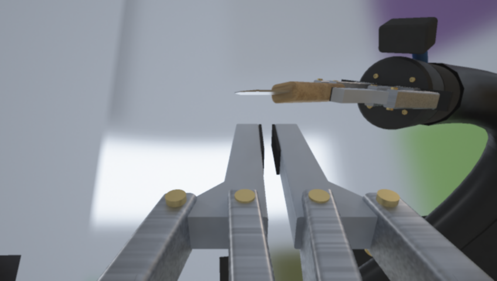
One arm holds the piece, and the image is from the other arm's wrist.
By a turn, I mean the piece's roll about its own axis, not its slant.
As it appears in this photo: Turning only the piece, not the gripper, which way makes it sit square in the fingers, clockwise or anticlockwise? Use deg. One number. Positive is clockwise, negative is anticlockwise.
15
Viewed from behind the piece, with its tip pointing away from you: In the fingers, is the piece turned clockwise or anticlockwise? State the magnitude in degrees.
15 degrees clockwise
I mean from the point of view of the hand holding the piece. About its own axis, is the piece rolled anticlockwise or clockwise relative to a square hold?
clockwise
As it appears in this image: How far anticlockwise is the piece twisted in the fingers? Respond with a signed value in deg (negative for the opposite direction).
15
